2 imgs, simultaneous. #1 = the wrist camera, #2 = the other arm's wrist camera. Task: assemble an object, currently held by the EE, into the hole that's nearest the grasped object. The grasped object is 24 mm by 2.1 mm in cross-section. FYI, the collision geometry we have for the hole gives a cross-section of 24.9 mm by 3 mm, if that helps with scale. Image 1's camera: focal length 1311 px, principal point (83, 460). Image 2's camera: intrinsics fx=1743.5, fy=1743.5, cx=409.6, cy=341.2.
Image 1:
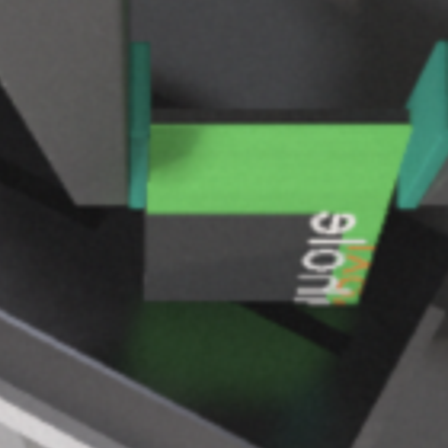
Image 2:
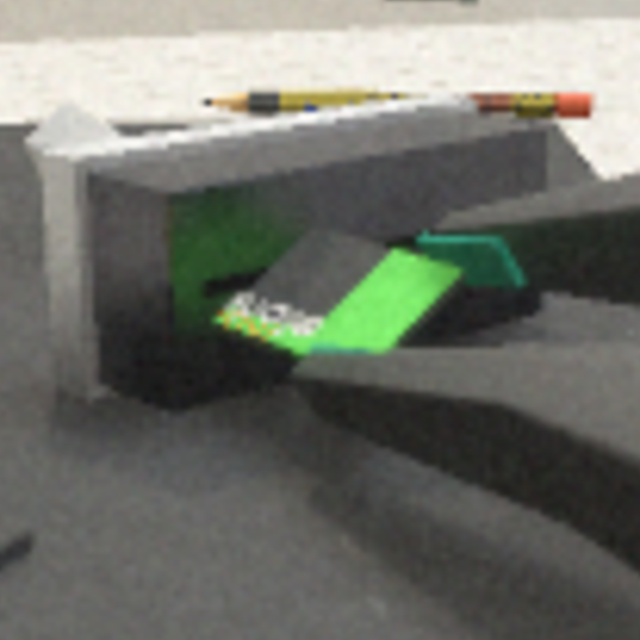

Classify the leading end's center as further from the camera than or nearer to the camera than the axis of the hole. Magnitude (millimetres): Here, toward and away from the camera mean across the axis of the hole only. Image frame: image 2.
0 mm

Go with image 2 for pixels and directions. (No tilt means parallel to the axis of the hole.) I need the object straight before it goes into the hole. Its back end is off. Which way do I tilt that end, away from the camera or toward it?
Toward the camera.

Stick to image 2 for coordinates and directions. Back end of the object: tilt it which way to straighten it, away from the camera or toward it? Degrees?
Toward the camera, 4.2°

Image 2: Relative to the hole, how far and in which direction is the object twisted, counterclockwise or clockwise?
It's twisted 28.9° counterclockwise.
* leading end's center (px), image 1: (249, 294)
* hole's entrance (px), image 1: (249, 297)
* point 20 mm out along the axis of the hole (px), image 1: (272, 208)
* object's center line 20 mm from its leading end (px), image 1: (266, 192)
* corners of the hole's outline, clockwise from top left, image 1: (160, 238), (353, 336), (341, 357), (147, 258)
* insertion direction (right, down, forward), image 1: [0.01, 0.32, 0.95]
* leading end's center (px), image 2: (267, 277)
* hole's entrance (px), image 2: (264, 276)
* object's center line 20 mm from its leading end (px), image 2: (357, 307)
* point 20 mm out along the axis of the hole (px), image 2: (348, 300)
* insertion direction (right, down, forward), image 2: [-0.69, -0.21, 0.69]
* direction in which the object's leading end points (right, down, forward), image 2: [-0.73, -0.25, 0.64]
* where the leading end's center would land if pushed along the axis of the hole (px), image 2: (265, 276)
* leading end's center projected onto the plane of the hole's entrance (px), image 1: (249, 296)

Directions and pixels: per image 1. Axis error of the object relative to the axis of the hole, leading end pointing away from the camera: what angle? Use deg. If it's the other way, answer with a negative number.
-3.6

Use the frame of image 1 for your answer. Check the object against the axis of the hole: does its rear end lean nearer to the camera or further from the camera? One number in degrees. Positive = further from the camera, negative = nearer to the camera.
+3.6
